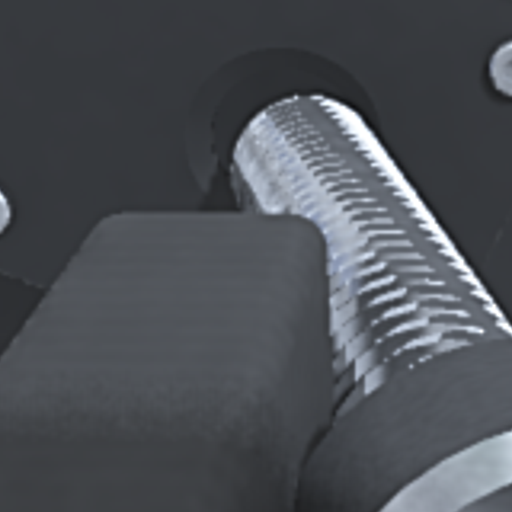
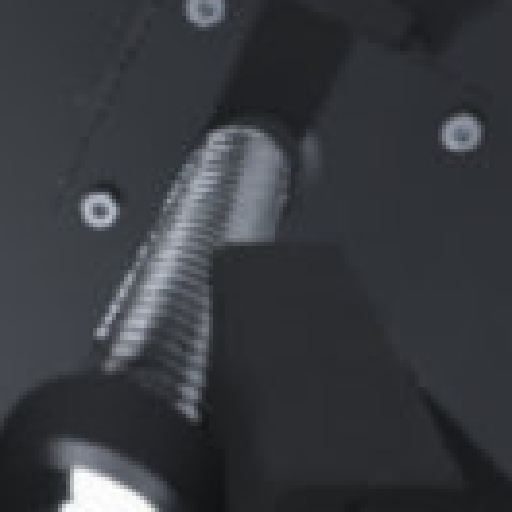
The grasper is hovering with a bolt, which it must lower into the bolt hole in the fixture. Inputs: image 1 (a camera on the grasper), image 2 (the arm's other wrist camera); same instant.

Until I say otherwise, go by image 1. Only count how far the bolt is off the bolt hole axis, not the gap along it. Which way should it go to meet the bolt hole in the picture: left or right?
Left
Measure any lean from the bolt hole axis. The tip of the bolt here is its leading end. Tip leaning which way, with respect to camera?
Away from the camera.
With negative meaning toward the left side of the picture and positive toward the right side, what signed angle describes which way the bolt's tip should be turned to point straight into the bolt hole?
+12°
